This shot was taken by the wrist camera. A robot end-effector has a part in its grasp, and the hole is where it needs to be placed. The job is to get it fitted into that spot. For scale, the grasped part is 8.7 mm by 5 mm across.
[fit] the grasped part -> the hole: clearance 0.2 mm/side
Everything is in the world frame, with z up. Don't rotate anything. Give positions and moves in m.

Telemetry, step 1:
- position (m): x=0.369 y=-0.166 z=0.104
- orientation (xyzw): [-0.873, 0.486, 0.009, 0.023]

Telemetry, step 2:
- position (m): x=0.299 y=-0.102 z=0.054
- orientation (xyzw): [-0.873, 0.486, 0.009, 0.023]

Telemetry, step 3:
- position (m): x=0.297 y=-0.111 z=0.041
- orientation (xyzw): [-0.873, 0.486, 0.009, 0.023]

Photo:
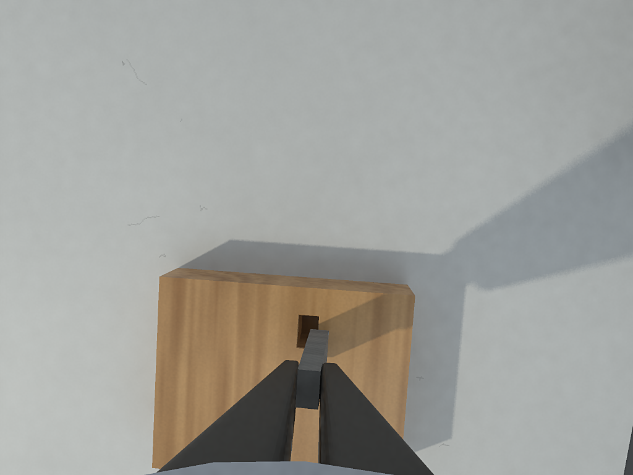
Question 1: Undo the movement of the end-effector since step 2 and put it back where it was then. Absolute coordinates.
x=0.299 y=-0.102 z=0.054
